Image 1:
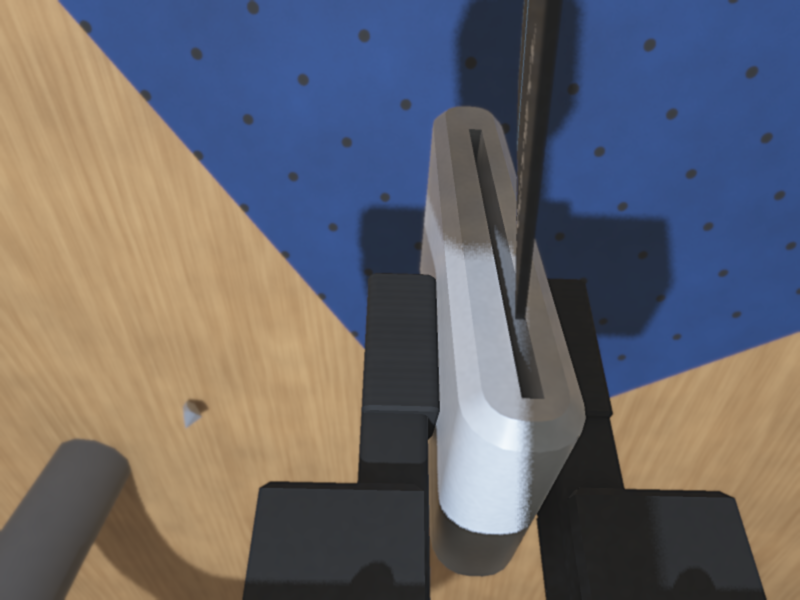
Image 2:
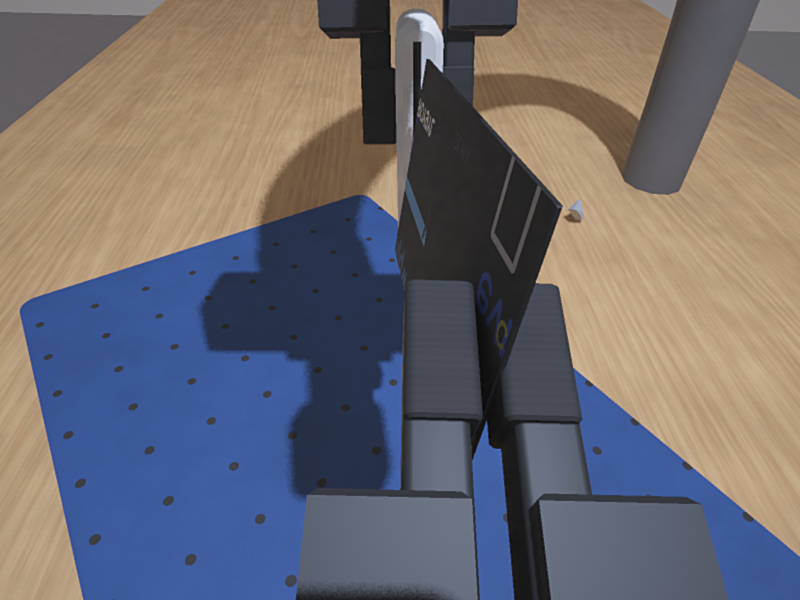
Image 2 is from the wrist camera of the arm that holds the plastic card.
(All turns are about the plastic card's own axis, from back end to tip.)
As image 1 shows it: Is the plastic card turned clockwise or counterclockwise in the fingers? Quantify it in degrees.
Clockwise, 7°

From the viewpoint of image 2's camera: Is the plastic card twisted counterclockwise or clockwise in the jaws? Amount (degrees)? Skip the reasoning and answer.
Clockwise, 7°
